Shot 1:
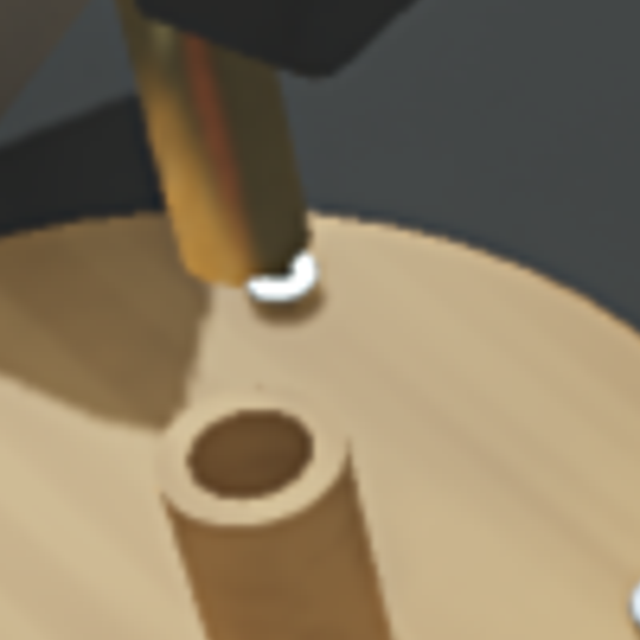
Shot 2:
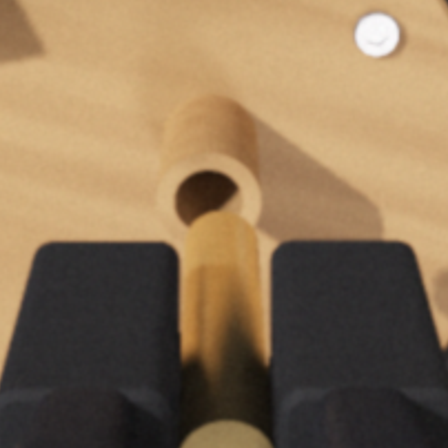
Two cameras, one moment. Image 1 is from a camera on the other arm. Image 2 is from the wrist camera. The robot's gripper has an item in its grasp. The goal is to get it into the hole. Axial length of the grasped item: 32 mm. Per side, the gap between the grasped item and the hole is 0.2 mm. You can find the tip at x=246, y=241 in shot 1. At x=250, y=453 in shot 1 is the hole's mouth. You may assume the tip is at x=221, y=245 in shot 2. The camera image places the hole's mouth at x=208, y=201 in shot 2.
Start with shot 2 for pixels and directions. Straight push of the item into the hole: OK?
No. Shift the item 1 mm to the left and 2 mm away from the viewer. Then slide it straight in.
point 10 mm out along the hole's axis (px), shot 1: x=212, y=315
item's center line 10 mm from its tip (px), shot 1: x=208, y=79
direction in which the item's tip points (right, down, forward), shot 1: [0.01, 0.63, 0.78]
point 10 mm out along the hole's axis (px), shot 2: x=207, y=249
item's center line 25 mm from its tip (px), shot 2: x=225, y=406
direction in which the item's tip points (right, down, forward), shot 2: [-0.02, -0.29, 0.96]
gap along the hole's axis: 14 mm
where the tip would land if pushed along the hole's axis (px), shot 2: x=221, y=180
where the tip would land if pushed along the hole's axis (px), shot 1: x=295, y=435
